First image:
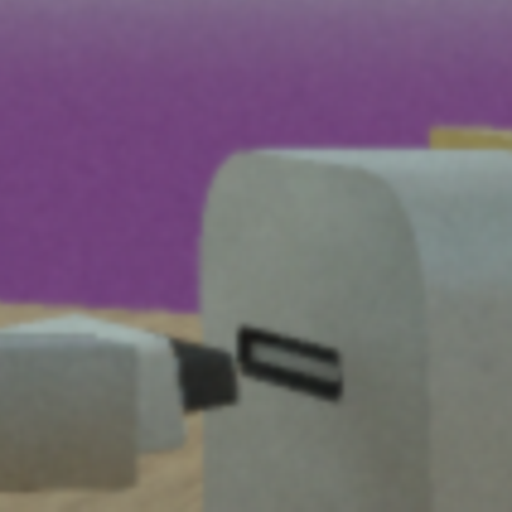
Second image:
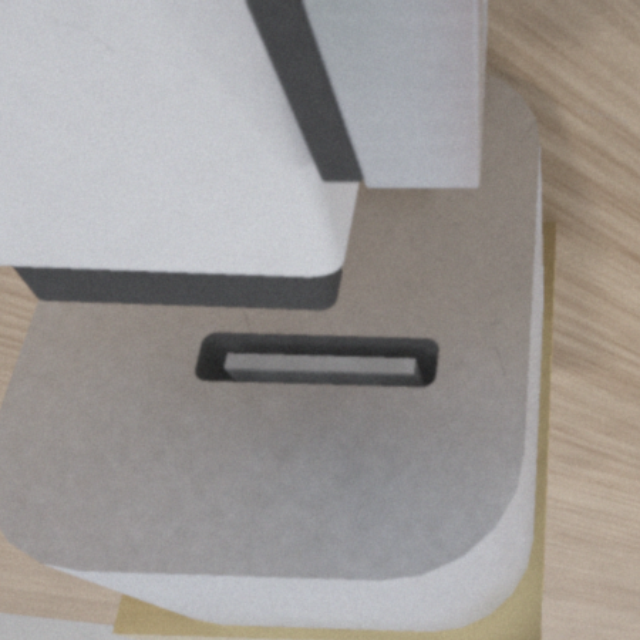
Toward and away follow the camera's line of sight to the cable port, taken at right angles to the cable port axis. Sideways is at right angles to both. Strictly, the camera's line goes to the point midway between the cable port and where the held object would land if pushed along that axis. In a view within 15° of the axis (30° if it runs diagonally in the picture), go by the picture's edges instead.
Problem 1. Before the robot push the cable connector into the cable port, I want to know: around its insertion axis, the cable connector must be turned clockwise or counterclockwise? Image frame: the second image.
Clockwise

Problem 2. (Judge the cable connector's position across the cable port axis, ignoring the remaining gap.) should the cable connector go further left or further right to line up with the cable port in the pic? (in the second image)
further right

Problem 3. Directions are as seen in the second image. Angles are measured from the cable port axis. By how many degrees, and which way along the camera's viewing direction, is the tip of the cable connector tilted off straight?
5° toward the camera

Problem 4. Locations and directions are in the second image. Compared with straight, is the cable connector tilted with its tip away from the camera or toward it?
It's tilted with its tip toward the camera.

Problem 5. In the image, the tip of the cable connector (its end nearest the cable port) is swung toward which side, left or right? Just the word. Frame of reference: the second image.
left

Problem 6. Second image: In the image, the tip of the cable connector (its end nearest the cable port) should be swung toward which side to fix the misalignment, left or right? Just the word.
right

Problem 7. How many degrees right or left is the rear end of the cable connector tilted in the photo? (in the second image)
8° right.
